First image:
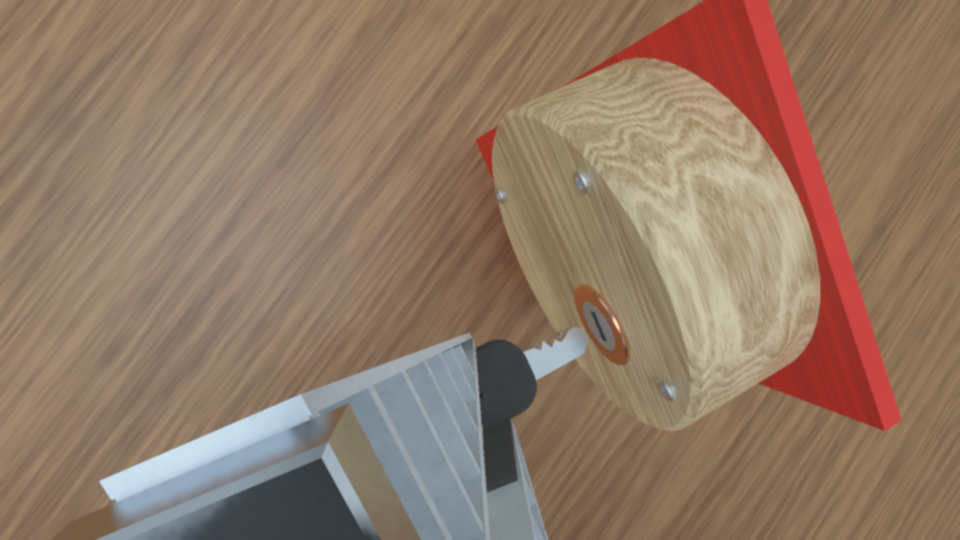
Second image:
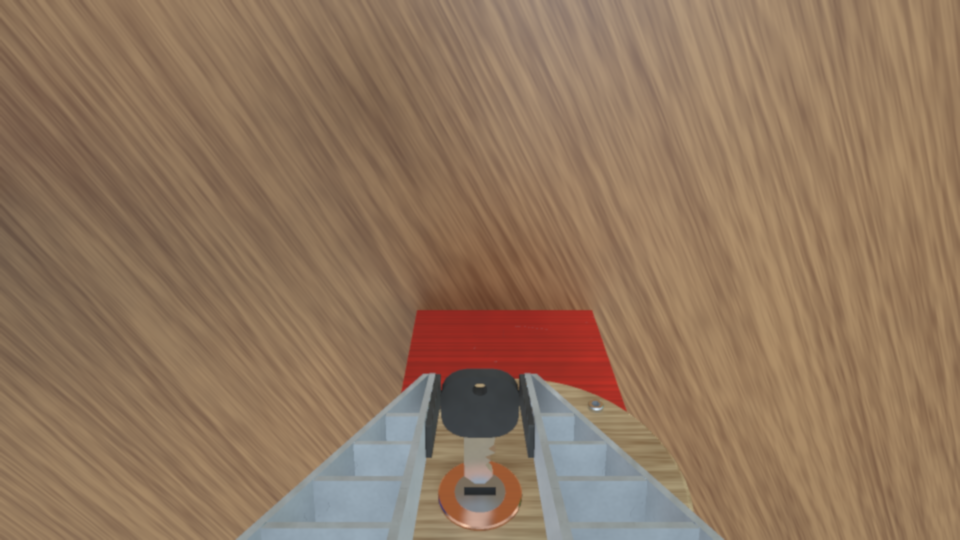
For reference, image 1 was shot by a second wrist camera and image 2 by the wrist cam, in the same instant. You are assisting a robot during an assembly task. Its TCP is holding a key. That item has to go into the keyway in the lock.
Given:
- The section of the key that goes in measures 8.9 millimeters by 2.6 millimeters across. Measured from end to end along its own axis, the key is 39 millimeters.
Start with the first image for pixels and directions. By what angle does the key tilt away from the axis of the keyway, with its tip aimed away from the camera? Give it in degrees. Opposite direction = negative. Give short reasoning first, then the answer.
If it were straight, the key would be seen about 72° from end-on
It's seen about 72° from end-on
Its back end leans 72 - 72 = 0°
=> 0

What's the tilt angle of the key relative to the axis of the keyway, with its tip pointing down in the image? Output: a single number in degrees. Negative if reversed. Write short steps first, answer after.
Tip at [585, 333]
30 mm back along its center line: [489, 385]
If it were straight, that would be at [489, 385]
The difference has a component of 0.1 px down in the image
At about 3.86 px/mm, that's 0.1 / 3.86 = 0.0 mm
Its back end leans asin(0.0 / 30) = 0° that way
=> 0

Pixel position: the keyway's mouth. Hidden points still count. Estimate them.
[598, 326]

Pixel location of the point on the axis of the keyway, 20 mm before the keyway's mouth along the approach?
[536, 360]

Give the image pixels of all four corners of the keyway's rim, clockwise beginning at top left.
[589, 310], [594, 312], [607, 342], [602, 339]

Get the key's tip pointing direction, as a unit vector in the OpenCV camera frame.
[0.88, -0.44, 0.20]

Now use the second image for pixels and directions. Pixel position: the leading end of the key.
[480, 480]

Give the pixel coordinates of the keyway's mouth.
[480, 491]

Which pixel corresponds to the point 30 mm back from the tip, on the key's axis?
[479, 399]

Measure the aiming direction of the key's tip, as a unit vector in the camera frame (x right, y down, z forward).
[0.00, 0.89, 0.46]

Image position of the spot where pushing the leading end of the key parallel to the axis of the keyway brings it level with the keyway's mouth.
[480, 490]

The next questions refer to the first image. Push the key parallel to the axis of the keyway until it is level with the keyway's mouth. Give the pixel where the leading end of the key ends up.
[598, 326]
